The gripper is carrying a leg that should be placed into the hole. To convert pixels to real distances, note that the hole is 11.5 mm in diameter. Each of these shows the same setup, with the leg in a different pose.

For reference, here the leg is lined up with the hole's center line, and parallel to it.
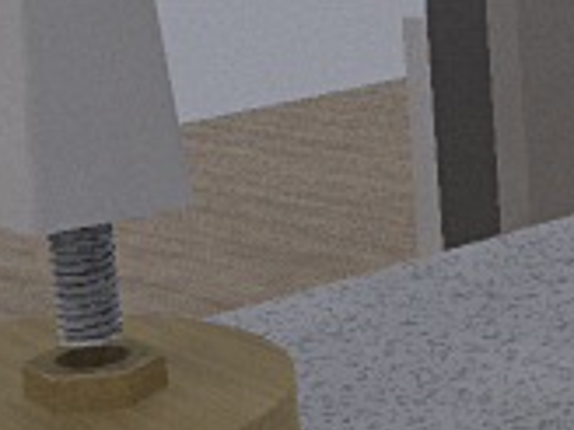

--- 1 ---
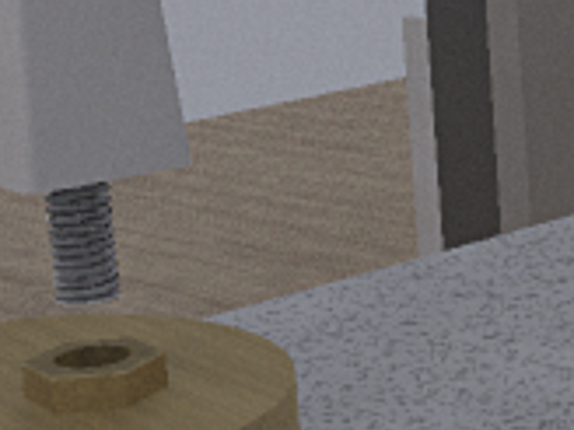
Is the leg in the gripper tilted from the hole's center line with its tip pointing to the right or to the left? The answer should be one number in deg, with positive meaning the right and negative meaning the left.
0

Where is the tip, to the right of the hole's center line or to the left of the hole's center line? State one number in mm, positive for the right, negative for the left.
0

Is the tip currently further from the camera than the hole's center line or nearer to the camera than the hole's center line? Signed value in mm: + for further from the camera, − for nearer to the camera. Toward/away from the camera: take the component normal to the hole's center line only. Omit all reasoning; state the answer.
0

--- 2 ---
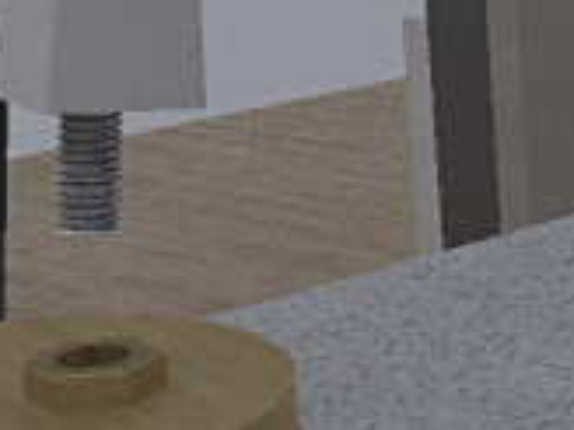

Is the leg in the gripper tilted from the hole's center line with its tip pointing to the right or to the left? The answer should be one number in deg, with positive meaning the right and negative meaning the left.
-7

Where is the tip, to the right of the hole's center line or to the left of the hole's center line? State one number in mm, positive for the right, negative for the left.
1

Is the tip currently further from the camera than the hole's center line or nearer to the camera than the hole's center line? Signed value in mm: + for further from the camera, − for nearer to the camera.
4

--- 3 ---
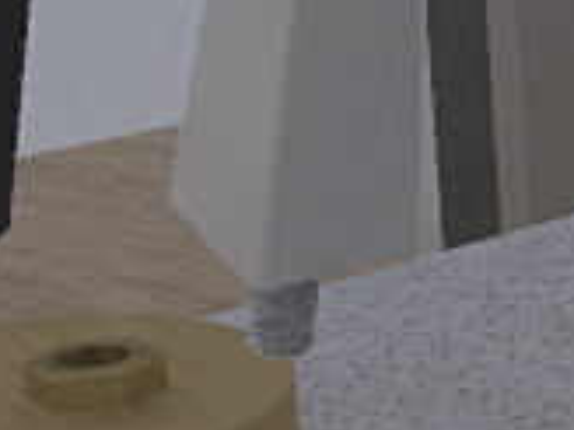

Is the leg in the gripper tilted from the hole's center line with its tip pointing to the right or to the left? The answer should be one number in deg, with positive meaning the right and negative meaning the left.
-8

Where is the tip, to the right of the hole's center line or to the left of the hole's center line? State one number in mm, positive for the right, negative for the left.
27

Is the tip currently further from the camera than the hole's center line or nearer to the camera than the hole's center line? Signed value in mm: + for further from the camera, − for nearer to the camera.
-11

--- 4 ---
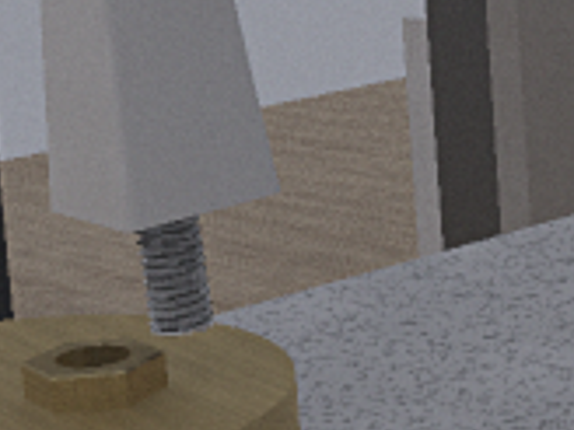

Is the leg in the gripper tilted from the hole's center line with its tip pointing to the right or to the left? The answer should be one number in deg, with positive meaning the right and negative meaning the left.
3

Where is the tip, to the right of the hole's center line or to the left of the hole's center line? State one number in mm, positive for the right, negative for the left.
14

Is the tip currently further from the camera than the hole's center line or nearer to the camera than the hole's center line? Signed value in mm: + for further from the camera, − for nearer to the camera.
5

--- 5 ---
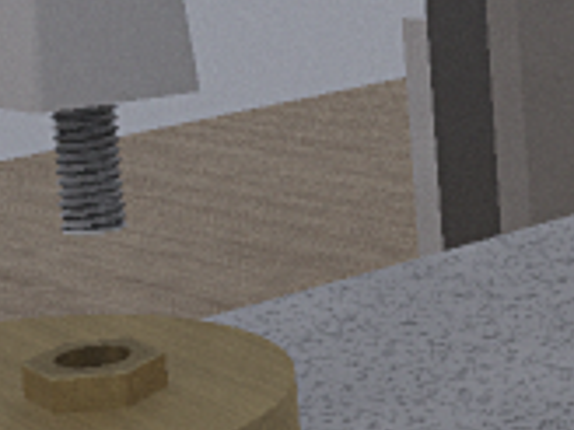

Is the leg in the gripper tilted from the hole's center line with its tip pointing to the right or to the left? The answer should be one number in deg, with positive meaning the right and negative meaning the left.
-1

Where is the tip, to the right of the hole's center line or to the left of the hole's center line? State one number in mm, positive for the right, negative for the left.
2

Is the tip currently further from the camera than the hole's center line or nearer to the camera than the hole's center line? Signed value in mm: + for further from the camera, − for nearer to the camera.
-1

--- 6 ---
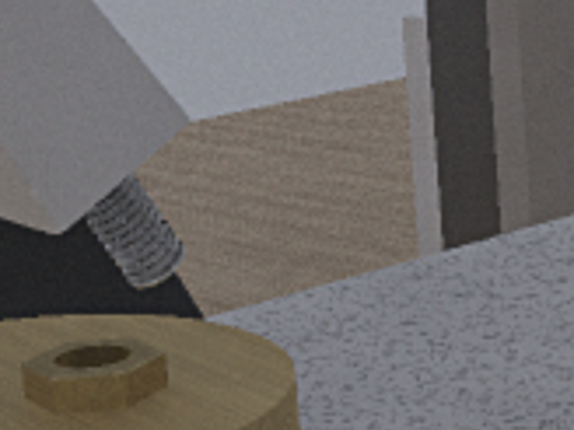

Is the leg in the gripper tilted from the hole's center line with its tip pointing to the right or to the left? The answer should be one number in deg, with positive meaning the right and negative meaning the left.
27

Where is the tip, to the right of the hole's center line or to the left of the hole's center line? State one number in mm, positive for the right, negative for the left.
11

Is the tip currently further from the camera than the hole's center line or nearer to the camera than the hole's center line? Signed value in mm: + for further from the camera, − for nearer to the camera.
5

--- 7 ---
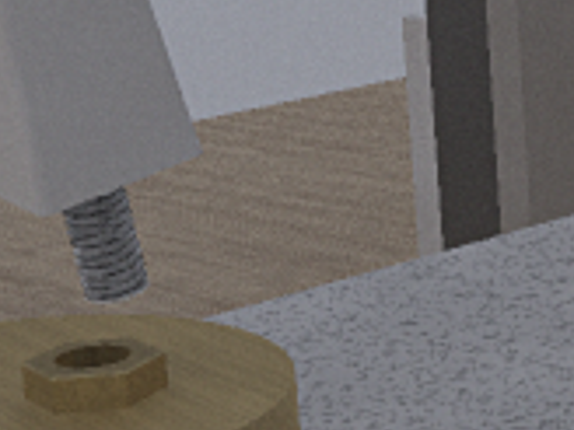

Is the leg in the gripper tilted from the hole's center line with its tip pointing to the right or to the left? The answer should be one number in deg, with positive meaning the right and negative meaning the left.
8

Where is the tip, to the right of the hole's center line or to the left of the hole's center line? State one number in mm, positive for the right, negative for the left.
5
